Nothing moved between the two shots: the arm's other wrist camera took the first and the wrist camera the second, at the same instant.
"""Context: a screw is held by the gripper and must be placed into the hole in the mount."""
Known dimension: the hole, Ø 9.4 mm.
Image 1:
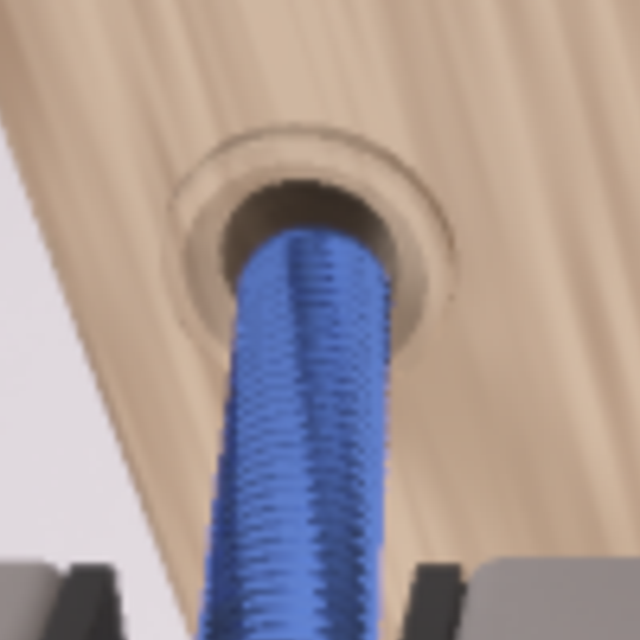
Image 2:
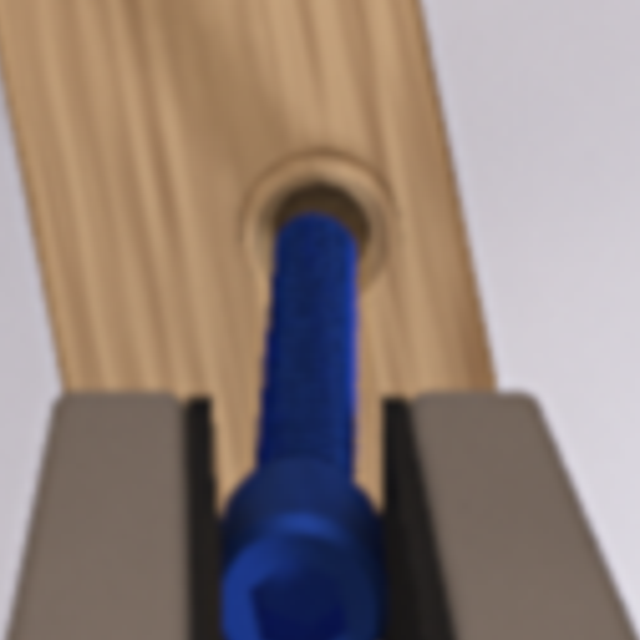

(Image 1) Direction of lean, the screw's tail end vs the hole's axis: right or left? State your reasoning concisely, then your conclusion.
Tip at x=315, y=292
30 mm back along its center line: x=291, y=597
If it were straight, that would be at x=227, y=600
The difference has a component of 60.5 px right
At about 22.65 px/mm, that's 60.5 / 22.65 = 2.7 mm
Its tail end leans asin(2.7 / 30) = 5° that way, so its tip points left
Final answer: Right
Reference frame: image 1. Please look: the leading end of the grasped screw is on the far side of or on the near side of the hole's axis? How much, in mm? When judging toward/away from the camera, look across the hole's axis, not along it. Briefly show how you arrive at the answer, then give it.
Image 1: tip at x=315, y=292, hole at x=305, y=274
Image 2: tip at x=314, y=253, hole at x=321, y=240
Let g be the gap along the axis, d the offset away from image 1's camera, and s the offset to the right in image 1
s ≈ 0.7 mm
In image 1 it looks 0.7 mm out along the axis: 0.47 g + 0.88 d = 0.7
In image 2 it looks 1.0 mm out along the axis: 0.43 g - 0.79 d - 0.43 s = 1.0
Solving: g = 2.3 mm, d = -0.4 mm
Final answer: Near side, 0.4 mm
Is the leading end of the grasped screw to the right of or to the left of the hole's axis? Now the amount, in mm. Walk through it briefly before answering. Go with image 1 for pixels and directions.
Tip at x=315, y=292, hole at x=305, y=274
Gap along the axis ≈ 2.2 mm
Pushed straight in, it lands at x=321, y=272
Its miss has a component of 14.7 px right
Scale that way ≈ 19.68 px/mm
Offset = 14.7 / 19.68 = 0.7 mm
Final answer: Right, 0.7 mm
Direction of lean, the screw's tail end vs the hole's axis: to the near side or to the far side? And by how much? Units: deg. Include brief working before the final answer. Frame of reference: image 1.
If it were straight, the screw would be seen about 29° from end-on
It's seen about 27° from end-on
Its tail end leans 29 - 27 = 2° to the near side, so its tip points to the far side
Final answer: Near side, 2°
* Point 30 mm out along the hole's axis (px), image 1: x=216, y=576
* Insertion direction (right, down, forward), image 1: [-0.01, -0.57, 0.82]
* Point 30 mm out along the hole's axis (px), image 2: x=351, y=419
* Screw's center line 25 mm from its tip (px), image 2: x=308, y=402
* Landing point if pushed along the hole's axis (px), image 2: x=312, y=241
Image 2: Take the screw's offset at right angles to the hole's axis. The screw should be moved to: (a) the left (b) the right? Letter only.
b
